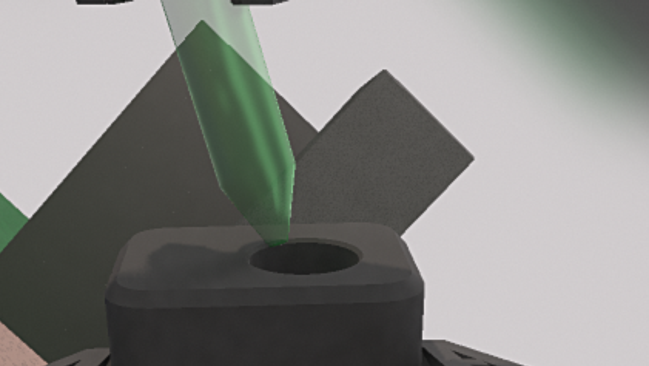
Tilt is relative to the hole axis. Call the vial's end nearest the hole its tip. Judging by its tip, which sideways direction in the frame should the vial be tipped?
Left
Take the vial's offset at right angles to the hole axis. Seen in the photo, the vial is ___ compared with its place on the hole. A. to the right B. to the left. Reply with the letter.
B
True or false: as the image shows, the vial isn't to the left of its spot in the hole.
False
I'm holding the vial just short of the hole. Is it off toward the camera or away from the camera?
It's off away from the camera.
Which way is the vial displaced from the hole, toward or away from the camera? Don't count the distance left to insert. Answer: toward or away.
away
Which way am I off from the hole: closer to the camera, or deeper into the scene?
Deeper into the scene.
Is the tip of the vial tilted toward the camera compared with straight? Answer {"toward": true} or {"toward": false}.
{"toward": true}
